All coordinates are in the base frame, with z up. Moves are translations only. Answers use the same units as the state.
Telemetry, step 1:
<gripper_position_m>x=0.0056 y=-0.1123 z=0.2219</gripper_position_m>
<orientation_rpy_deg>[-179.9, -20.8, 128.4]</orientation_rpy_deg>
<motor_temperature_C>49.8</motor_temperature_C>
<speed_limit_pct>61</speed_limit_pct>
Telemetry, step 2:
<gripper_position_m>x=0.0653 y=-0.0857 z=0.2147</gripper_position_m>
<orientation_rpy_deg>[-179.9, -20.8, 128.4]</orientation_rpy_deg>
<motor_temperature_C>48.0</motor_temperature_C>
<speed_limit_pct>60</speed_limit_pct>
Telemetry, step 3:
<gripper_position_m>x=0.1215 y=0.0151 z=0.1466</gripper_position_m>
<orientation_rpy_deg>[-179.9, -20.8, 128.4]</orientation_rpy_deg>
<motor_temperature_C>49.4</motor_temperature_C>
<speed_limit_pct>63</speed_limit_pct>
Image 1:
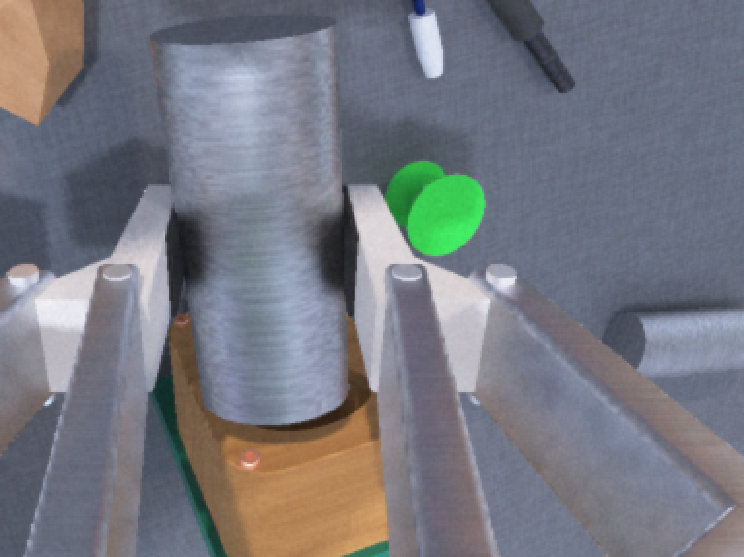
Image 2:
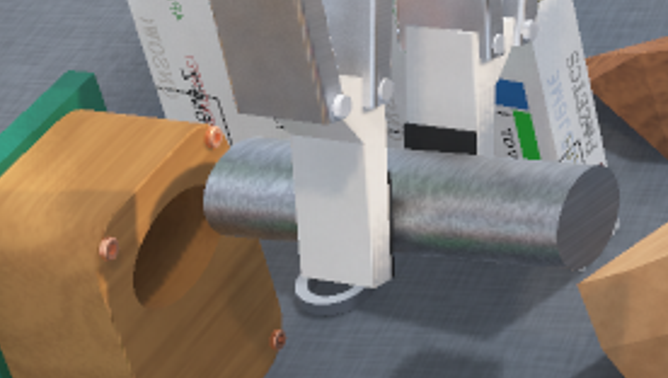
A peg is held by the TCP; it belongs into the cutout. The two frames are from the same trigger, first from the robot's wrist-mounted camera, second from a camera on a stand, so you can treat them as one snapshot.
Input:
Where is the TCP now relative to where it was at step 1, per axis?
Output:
x=0.1159 y=0.1274 z=-0.0753
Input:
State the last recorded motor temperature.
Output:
49.4 C
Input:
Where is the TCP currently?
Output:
x=0.1215 y=0.0151 z=0.1466
